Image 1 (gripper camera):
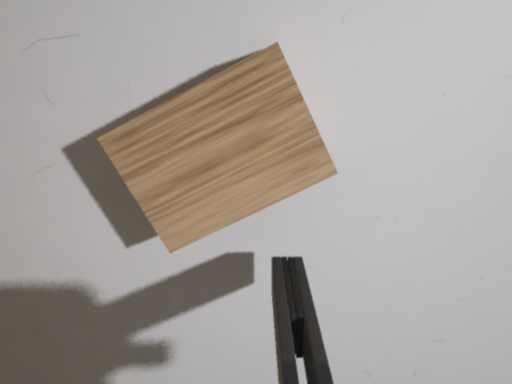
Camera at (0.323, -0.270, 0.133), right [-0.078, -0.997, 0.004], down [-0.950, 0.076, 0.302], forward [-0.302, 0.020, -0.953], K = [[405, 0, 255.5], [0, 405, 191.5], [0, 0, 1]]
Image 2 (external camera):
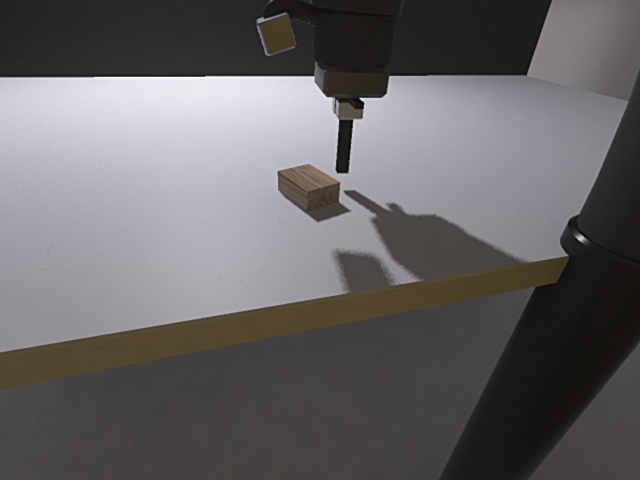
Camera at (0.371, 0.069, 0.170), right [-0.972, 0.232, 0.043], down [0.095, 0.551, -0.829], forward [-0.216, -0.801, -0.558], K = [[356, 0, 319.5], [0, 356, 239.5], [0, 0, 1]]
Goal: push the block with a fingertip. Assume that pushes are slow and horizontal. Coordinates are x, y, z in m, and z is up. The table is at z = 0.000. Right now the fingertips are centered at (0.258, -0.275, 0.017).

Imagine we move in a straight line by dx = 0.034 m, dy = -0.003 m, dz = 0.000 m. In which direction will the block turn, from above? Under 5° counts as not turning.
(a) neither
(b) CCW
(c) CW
b
